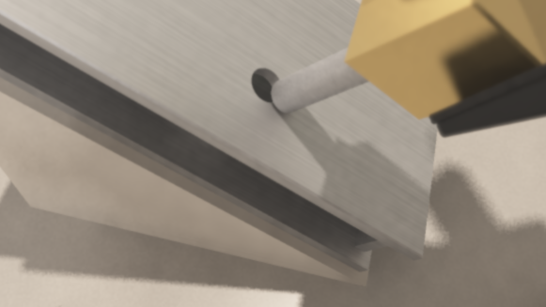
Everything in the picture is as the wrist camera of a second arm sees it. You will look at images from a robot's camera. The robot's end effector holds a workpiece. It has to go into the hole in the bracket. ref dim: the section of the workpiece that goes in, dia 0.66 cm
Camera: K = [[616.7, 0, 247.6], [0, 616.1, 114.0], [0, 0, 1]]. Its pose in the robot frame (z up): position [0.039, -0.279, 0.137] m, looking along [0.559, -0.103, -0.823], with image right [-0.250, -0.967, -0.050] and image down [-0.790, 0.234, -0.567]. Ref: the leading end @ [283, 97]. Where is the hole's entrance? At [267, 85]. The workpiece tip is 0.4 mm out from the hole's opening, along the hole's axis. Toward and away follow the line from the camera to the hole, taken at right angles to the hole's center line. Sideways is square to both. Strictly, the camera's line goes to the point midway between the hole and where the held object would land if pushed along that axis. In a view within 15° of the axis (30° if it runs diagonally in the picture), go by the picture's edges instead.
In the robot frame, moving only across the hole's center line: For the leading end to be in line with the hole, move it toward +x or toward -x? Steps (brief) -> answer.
Move toward the bottom of the picture ≈ -3.6 mm, along [-0.79, -0.33, -0.51]
Move away from the viewer ≈ -1.4 mm, along [0.53, -0.79, -0.32]
x: -3.6 × -0.79 + -1.4 × 0.53 = 2.1 mm
So: +x

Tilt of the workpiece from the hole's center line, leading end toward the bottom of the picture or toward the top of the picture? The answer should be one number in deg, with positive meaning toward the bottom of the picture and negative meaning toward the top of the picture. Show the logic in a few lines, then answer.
Leading end at [283, 97]
30 mm back along its center line: [403, 44]
If it were straight, that would be at [396, 26]
The difference has a component of 18.9 px toward the bottom of the picture
At about 6.5 px/mm, that's 18.9 / 6.5 = 2.9 mm
Its rear end leans asin(2.9 / 30) = 6° that way, so its leading end points toward the top of the picture
So: -6

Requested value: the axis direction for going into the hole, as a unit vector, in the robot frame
[0.30, 0.52, -0.80]

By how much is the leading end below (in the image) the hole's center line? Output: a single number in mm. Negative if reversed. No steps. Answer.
3.6

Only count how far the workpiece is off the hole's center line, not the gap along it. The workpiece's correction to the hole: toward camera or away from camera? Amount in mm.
Toward camera, 1.4 mm.

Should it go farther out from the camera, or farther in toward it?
Farther in toward the camera, 1.4 mm.

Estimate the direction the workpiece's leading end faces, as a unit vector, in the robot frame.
[0.38, 0.53, -0.75]

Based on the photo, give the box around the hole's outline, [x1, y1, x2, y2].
[251, 67, 282, 102]

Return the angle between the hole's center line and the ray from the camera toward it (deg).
43

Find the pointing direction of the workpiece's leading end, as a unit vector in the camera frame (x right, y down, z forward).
[-0.57, 0.25, 0.78]

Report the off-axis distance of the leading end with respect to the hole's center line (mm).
3.9
